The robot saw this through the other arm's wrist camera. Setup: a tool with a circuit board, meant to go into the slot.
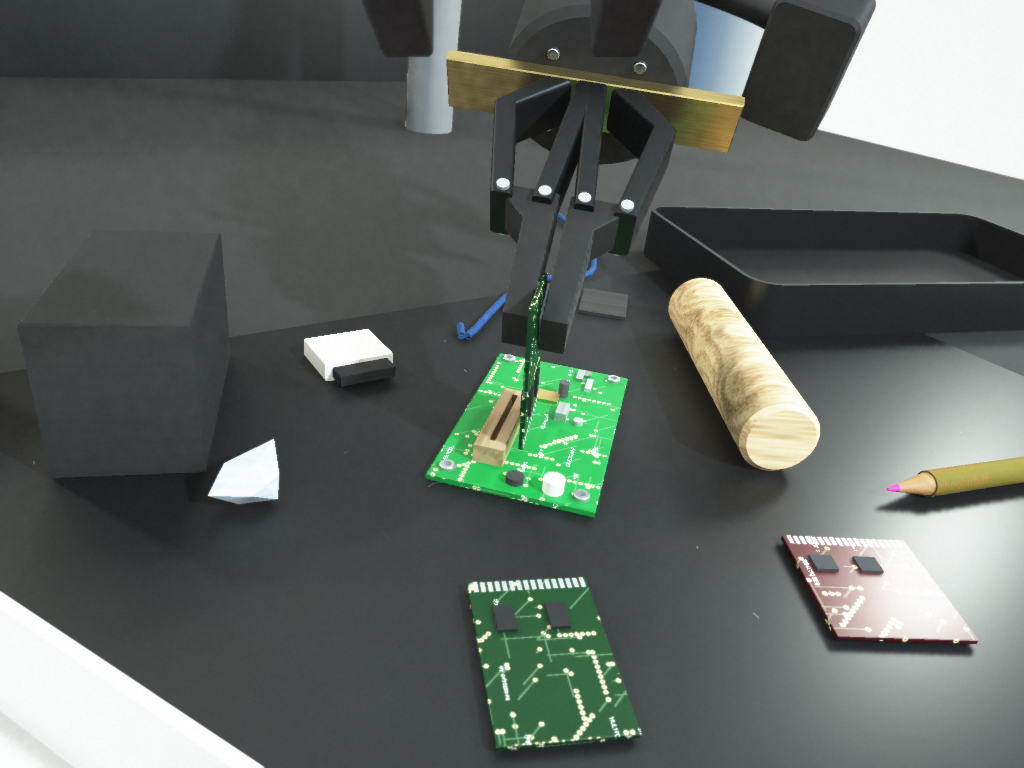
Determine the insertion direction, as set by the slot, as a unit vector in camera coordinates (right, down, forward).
[-0.10, 0.88, 0.47]

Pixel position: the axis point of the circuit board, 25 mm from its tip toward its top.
(533, 361)

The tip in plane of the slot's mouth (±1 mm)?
Yes

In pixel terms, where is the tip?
(527, 425)

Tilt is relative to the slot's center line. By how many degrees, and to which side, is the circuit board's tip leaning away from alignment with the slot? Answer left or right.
2 degrees, right

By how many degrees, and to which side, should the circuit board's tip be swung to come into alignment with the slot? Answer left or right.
2 degrees, left

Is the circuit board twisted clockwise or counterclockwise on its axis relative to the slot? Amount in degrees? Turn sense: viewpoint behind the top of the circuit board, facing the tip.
4 deg counterclockwise

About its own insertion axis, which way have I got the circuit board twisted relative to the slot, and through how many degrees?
Counterclockwise, through 4 degrees.

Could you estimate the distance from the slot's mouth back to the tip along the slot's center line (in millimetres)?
0.3

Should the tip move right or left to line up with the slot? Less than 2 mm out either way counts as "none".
Left

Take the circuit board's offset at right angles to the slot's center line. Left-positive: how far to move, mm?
8.7 mm

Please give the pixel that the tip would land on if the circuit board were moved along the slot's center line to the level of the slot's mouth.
(527, 426)

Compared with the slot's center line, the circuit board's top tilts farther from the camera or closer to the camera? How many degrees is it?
1 deg farther

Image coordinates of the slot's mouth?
(504, 416)

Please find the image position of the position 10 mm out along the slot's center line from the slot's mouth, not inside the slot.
(507, 391)

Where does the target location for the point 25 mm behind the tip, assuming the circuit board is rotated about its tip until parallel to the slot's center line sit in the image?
(536, 362)

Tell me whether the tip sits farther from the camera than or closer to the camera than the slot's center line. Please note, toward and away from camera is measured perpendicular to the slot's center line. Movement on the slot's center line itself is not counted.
Closer
